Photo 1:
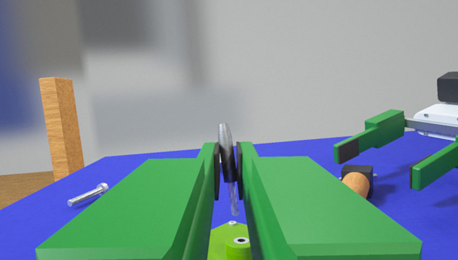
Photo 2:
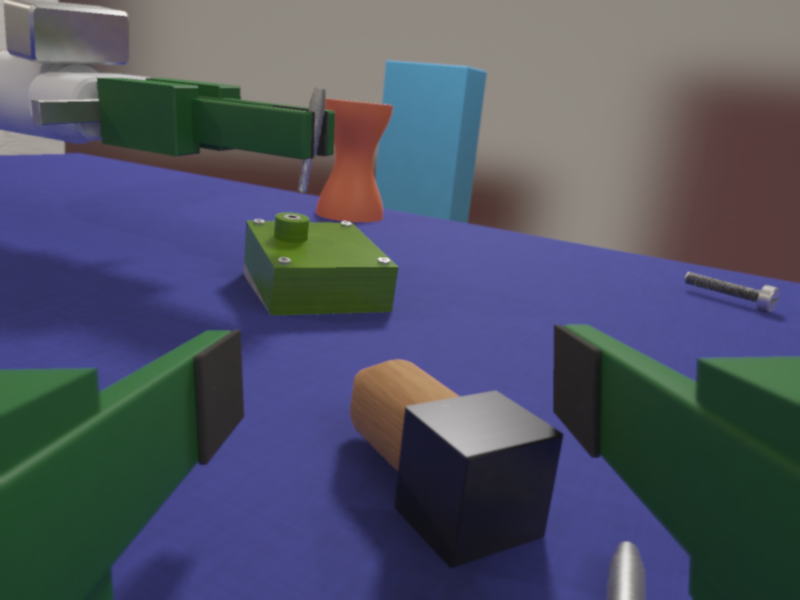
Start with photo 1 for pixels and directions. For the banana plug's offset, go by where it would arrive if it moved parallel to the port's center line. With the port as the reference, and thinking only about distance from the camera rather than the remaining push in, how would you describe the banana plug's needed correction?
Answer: Closer to the camera
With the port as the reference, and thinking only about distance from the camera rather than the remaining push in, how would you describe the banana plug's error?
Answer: Further from the camera than the target
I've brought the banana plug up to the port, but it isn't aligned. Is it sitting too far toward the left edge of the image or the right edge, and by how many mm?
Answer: The left edge, 2.7 mm
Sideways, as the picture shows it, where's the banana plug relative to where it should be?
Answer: Too far left
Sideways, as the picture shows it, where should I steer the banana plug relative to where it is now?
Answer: Further right
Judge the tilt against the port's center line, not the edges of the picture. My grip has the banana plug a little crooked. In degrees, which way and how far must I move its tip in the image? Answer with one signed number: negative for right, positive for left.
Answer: 7°
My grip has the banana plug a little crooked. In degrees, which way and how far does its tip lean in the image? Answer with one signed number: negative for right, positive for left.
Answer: -7°
